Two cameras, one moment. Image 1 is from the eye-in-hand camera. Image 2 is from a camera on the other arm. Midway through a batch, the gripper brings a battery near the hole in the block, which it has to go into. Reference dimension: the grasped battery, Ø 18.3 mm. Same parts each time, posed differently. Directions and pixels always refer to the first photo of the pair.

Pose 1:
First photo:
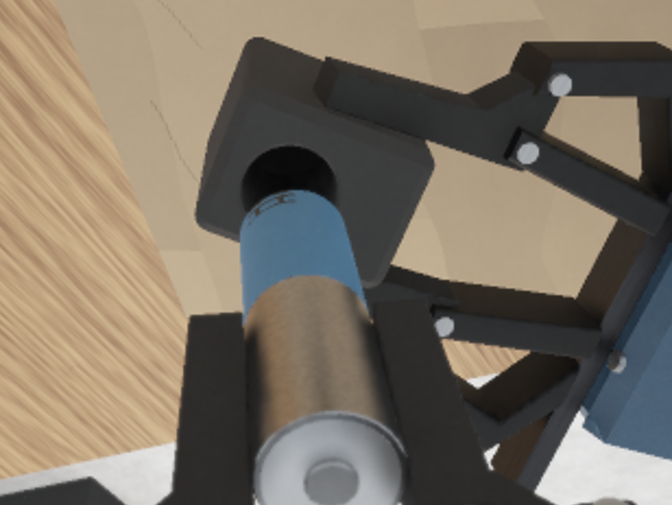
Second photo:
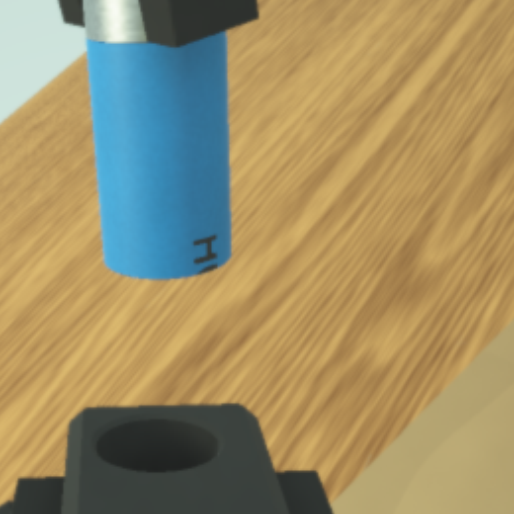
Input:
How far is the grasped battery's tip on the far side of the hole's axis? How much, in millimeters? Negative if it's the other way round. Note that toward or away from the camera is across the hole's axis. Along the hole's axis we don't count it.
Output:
-1.8
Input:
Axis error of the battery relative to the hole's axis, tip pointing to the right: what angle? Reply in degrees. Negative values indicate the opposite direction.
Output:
-2
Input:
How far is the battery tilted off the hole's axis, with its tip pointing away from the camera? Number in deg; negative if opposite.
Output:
-4
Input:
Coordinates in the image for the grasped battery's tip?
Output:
(293, 238)
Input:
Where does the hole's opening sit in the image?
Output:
(289, 193)
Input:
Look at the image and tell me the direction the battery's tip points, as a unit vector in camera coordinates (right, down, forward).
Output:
[-0.04, -0.39, 0.92]
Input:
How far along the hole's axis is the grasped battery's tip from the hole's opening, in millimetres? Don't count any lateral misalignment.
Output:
28.8 mm

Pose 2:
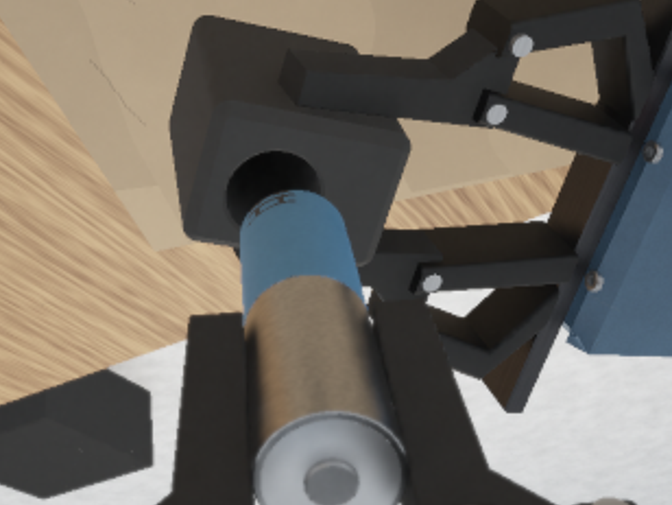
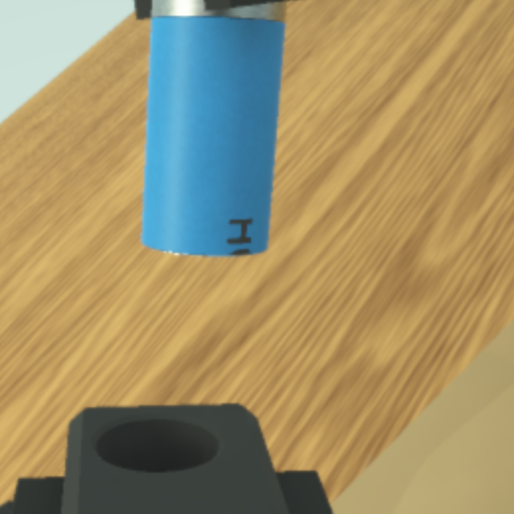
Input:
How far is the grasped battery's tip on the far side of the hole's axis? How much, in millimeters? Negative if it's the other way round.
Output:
-7.6
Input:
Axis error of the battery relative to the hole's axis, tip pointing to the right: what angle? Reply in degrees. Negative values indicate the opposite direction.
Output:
4
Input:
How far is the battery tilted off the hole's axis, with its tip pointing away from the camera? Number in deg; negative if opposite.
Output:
6
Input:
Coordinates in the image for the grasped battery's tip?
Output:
(293, 238)
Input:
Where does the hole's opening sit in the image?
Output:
(273, 196)
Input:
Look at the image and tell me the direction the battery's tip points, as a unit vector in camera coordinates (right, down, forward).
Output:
[-0.04, -0.39, 0.92]
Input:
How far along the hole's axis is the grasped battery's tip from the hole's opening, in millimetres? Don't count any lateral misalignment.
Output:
29.7 mm

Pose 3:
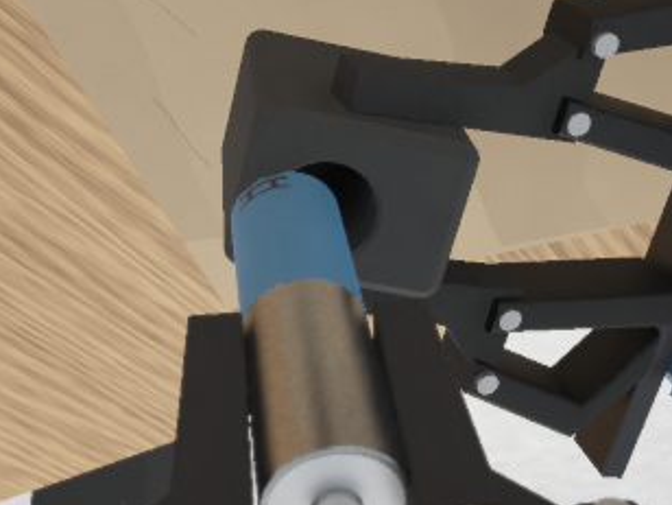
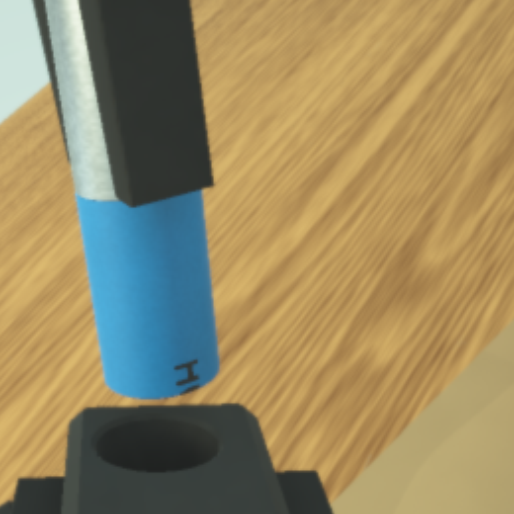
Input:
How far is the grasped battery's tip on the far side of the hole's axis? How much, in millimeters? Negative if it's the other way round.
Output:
-4.2
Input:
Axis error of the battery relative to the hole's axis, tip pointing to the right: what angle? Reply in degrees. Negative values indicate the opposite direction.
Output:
-1
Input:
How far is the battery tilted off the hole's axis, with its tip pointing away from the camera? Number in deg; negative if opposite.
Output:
-7
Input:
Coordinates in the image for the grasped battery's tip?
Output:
(284, 217)
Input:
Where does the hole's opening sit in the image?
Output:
(324, 213)
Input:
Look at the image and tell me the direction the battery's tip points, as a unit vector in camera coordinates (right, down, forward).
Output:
[-0.07, -0.50, 0.86]
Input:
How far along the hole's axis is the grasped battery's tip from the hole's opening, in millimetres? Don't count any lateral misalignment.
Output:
7.9 mm
